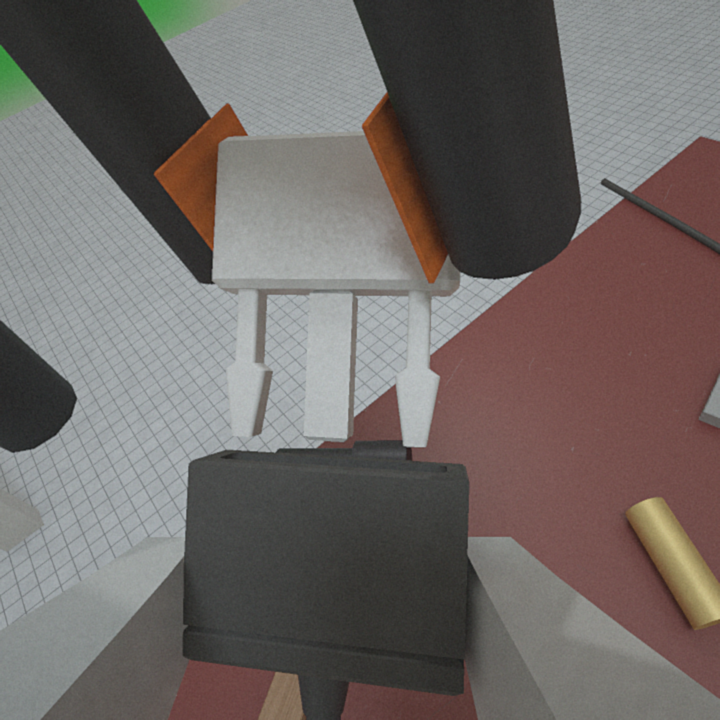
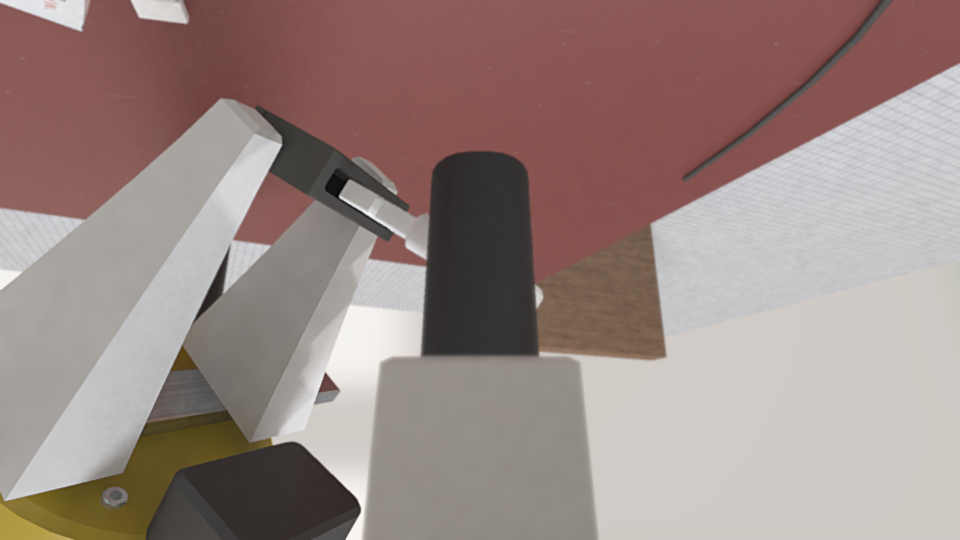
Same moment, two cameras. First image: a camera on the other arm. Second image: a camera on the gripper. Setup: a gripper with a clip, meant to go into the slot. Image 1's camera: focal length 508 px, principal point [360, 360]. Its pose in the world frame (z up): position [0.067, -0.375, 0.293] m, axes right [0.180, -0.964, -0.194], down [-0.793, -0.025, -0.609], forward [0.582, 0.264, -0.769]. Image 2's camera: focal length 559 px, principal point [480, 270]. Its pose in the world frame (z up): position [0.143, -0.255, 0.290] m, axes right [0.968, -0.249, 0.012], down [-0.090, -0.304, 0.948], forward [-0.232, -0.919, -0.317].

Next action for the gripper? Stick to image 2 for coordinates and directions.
It's lined up and straight, so guide it straight in.

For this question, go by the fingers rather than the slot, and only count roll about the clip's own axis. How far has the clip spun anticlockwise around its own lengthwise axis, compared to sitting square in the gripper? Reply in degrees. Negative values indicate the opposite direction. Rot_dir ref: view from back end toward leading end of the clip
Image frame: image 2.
25
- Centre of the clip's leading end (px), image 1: [328, 439]
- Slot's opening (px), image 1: [332, 461]
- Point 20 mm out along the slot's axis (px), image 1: [338, 302]
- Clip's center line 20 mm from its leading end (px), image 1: [335, 279]
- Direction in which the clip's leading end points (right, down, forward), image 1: [-0.04, 1.00, -0.03]
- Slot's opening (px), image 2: [366, 202]
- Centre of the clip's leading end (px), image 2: [374, 208]
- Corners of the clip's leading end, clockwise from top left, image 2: [349, 178], [403, 217], [394, 232], [338, 196]
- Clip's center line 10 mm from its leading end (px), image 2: [409, 229]
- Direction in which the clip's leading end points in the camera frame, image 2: [-0.80, -0.47, 0.37]
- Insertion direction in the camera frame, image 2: [-0.80, -0.47, 0.37]
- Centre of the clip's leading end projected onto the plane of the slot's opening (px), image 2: [364, 202]
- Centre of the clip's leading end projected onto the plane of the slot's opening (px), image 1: [328, 462]

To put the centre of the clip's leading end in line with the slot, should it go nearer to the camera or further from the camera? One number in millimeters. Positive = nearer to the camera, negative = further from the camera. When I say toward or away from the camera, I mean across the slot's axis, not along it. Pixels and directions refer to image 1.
-0.2

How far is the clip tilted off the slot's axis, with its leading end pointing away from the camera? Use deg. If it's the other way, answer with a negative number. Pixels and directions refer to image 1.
0
